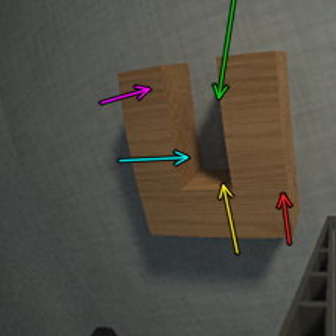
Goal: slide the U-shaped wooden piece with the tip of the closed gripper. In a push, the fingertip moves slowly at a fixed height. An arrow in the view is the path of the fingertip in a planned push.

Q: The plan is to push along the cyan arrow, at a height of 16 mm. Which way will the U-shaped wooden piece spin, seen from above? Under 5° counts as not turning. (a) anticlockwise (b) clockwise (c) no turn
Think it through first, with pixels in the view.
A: The push goes from (119, 160) to (187, 157).
In the view, it goes mostly right.
The center of mass is at (212, 154).
The push's line passes through the center of mass.
Pushing right, through the center of mass, slides it with almost no turn.
Answer: c
